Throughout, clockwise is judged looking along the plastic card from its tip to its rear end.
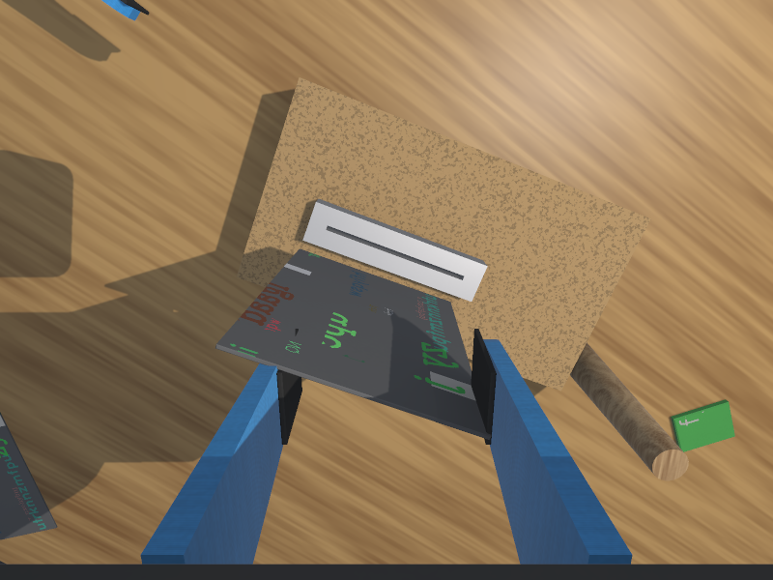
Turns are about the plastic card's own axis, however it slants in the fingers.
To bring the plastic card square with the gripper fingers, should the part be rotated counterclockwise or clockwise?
Clockwise
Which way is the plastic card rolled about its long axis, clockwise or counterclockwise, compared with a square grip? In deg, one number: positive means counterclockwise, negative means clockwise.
20
